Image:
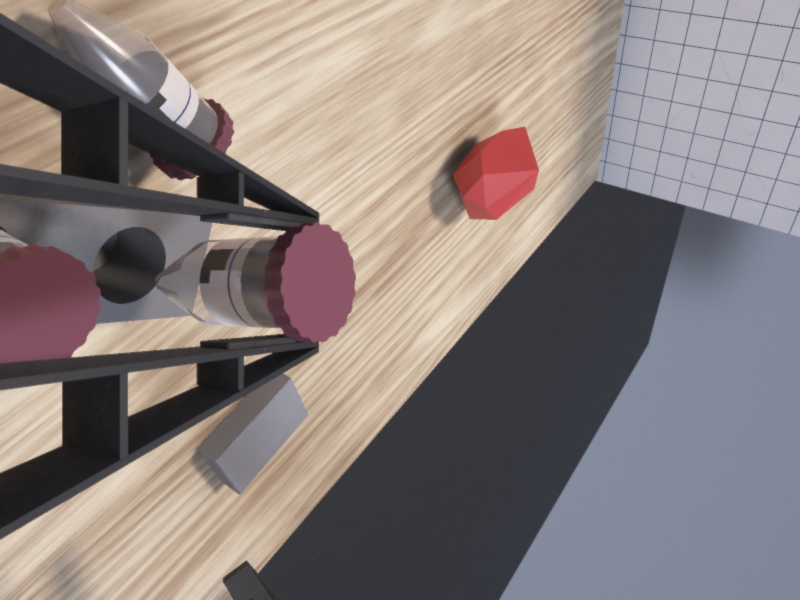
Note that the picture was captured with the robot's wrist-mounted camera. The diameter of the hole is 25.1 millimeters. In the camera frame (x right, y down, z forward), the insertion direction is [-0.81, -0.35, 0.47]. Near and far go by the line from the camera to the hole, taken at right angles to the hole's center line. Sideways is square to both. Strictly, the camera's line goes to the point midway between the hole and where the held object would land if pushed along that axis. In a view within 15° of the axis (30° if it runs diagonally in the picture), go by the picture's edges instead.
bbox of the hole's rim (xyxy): [92, 226, 165, 303]
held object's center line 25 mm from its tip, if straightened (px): [220, 312]
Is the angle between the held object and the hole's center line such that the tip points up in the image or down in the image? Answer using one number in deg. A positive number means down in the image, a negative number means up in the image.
+18
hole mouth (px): [131, 265]
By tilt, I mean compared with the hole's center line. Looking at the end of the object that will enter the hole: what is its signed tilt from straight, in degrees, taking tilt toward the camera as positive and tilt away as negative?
-9°
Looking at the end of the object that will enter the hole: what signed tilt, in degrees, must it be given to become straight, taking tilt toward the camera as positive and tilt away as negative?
9°
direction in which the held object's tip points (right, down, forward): [-0.85, -0.01, 0.52]
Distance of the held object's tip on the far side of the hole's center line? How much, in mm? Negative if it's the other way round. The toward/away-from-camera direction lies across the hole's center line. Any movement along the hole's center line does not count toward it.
+0.5
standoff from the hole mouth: 15.1 mm
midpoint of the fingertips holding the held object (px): [305, 282]
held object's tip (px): [163, 282]
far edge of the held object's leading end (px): [171, 285]
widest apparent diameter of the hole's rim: 83 px
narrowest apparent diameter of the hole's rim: 66 px
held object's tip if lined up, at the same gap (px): [161, 282]
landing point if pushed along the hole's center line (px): [132, 265]
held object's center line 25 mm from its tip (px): [223, 282]
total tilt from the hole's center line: 20°
